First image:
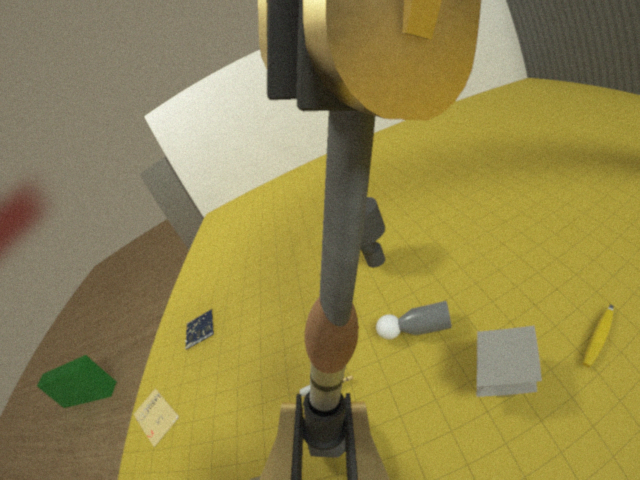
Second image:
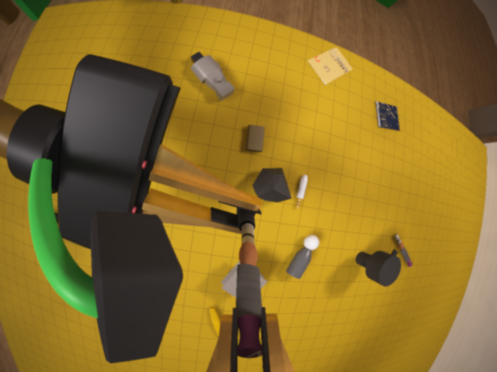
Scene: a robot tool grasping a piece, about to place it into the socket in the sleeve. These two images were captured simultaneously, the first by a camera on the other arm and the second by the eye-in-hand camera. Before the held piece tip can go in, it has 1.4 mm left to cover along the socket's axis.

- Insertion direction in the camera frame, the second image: [-0.03, -0.38, 0.92]
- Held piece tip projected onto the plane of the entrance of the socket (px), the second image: (247, 226)
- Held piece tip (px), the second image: (247, 227)

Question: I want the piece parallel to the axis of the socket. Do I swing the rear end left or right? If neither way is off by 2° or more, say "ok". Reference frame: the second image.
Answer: ok
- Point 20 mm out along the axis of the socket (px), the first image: (325, 363)
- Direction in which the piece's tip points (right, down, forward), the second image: [-0.01, -0.41, 0.91]
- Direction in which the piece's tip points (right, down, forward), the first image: [-0.04, 0.84, 0.54]
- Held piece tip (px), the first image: (324, 398)
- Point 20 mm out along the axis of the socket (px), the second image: (247, 244)
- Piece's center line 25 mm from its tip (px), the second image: (248, 252)
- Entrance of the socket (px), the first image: (324, 402)

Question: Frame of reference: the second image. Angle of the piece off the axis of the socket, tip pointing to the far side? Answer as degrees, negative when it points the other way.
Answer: -2

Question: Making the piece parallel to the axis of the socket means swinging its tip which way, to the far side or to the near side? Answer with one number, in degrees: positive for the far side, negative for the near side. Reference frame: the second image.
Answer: 2
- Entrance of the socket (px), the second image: (246, 226)
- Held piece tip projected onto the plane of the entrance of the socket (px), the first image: (324, 400)
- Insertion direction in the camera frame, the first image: [0.00, 0.85, 0.53]
